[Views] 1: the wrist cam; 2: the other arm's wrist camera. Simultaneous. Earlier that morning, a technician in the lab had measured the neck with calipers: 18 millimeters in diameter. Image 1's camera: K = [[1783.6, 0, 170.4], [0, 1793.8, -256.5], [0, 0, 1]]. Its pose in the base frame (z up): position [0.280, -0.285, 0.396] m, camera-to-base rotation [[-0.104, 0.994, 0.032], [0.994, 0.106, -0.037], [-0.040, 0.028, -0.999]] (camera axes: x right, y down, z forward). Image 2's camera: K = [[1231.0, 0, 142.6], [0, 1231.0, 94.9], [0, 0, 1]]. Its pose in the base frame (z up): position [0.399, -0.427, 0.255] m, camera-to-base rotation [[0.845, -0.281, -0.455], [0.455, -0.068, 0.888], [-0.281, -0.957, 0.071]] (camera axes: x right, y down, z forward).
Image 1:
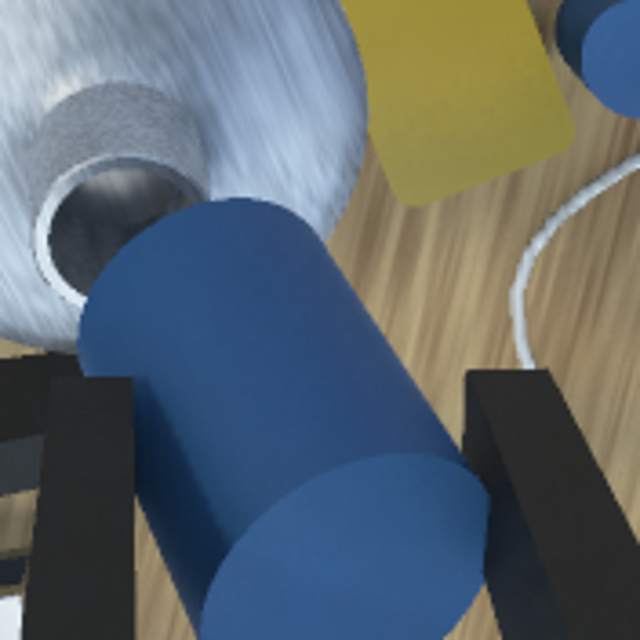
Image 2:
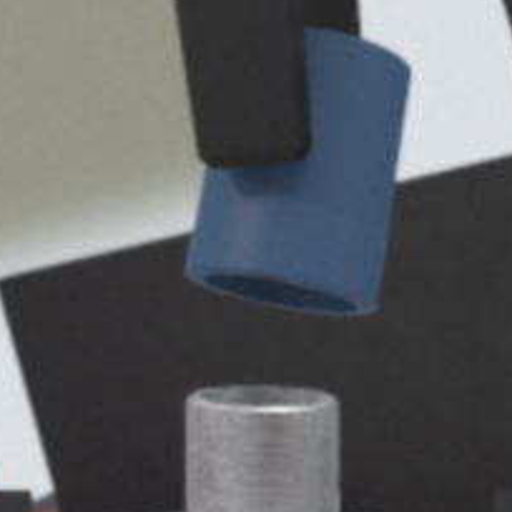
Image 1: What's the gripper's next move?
Swing the gripped cap's back end 14° left and 9° toward the camera, pivoting on its leading end. Shift the gripped cap 6.5 mm left and 1.2 mm toward the camera. Then push it straight on.

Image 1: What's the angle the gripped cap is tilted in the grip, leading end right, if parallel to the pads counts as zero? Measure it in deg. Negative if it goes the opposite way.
-18
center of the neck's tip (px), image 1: (124, 237)
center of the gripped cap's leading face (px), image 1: (205, 310)
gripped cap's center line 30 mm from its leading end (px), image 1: (344, 567)
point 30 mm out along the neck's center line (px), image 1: (147, 442)
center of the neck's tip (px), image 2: (261, 396)
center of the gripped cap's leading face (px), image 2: (278, 293)
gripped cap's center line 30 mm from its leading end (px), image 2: (317, 72)
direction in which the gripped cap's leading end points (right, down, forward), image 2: [-0.20, 0.94, -0.28]
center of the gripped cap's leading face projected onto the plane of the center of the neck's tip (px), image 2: (279, 389)
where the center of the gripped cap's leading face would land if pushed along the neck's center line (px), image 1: (192, 237)

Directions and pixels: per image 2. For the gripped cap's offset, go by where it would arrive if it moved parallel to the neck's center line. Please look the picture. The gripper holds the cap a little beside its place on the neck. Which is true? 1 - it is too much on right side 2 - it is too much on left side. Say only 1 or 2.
1

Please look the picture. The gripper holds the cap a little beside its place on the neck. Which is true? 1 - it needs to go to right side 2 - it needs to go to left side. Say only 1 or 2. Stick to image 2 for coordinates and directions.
2
